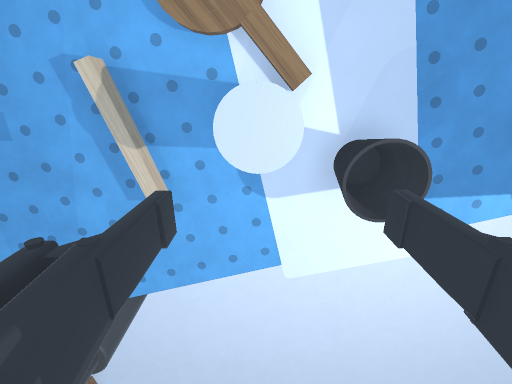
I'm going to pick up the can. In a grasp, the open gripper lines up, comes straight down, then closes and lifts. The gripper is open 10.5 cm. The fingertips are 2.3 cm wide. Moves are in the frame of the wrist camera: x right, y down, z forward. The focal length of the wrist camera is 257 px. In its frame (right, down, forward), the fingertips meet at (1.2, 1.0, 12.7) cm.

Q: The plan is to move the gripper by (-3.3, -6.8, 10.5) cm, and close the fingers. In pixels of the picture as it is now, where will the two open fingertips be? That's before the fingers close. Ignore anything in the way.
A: (175, 128) and (291, 127)

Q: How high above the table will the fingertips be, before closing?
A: 8.5 cm

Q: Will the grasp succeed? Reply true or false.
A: false
